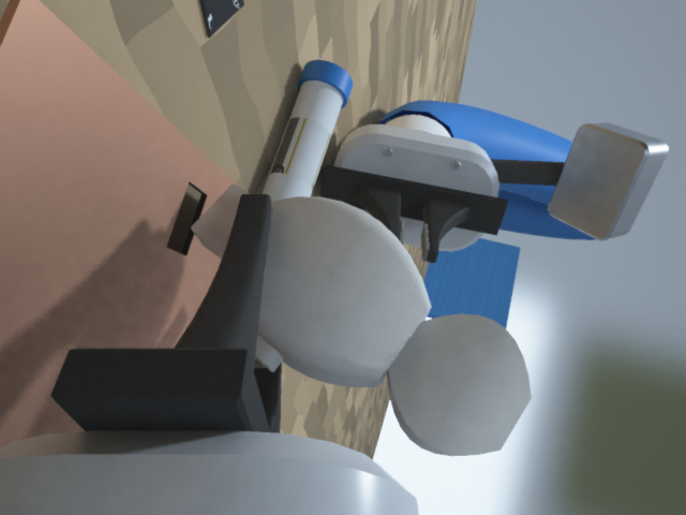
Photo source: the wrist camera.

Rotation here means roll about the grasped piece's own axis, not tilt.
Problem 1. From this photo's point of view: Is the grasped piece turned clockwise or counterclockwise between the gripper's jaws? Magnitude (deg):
counterclockwise, 15.3°
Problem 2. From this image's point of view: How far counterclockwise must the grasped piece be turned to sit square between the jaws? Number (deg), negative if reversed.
-15.3
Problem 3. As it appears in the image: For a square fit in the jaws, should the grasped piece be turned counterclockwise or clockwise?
clockwise
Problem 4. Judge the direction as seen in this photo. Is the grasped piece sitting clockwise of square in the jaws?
no
